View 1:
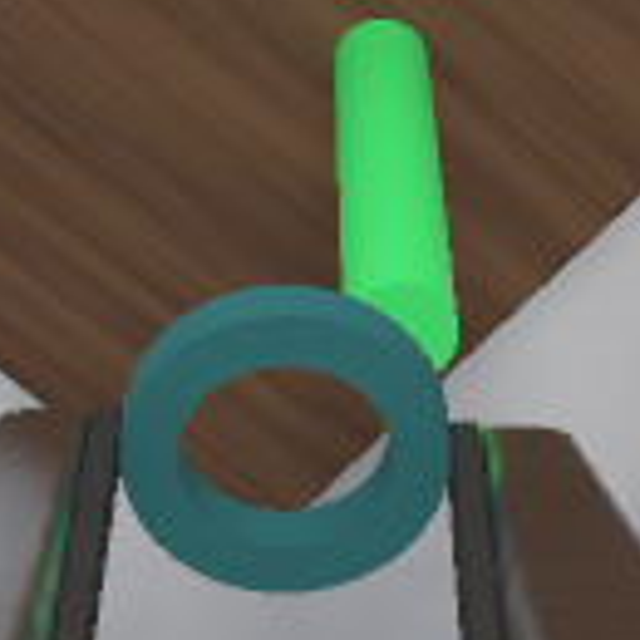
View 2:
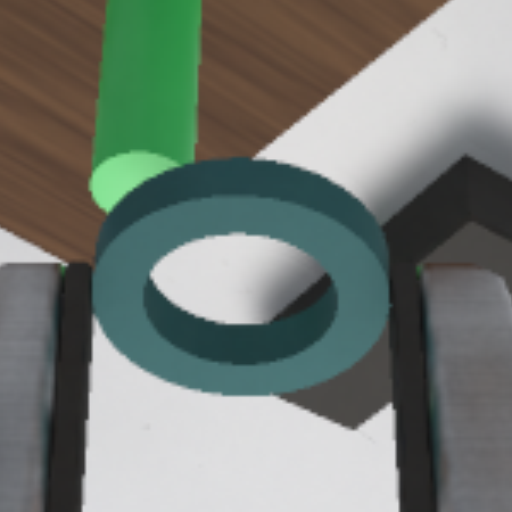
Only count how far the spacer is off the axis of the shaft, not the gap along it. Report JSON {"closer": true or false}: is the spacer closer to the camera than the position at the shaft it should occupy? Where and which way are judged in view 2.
{"closer": true}

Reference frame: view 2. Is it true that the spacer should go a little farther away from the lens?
Yes

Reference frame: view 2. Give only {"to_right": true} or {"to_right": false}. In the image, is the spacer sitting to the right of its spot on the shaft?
{"to_right": true}

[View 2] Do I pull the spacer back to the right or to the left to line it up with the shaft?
left

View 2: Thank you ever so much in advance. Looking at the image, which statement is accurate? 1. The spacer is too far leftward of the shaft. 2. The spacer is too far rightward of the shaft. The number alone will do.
2

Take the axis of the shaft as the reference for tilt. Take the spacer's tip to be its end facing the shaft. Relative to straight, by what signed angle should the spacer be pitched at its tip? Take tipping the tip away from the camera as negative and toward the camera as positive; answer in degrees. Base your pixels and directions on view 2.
+2°

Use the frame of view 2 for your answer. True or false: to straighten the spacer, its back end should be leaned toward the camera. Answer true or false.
false

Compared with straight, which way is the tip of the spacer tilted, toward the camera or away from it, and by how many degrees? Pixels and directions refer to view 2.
Away from the camera, 2°
